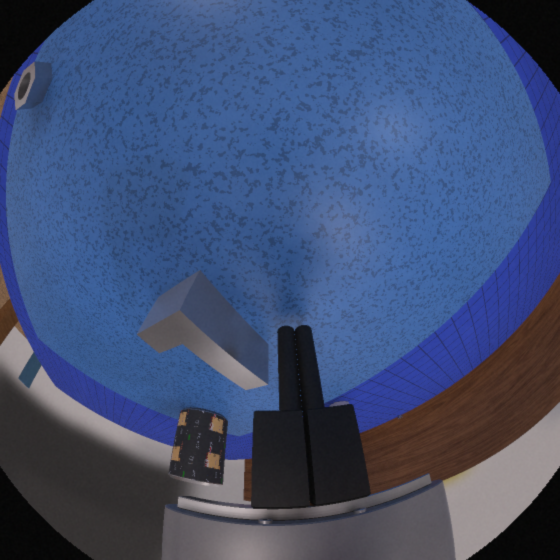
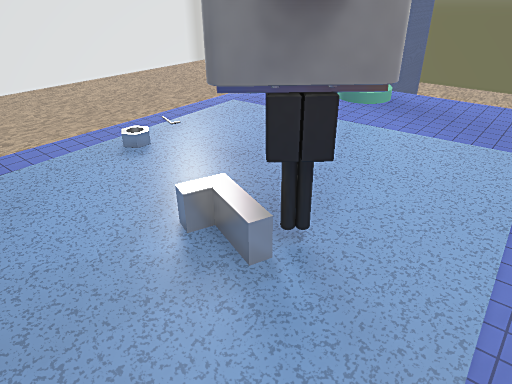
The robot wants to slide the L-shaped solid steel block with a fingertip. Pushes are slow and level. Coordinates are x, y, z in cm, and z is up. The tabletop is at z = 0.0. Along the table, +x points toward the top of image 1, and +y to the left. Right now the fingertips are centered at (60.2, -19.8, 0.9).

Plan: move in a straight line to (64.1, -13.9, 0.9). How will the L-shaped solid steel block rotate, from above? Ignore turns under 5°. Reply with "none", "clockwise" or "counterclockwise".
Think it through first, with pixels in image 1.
The push goes from (294, 330) to (190, 283).
In image 1, it goes mostly left.
The center of mass is at (210, 332). Projected to the push's height, it's at (212, 323).
The push's line passes above the center of mass.
Pushing left, above the center of mass, turns it counterclockwise.
Answer: counterclockwise
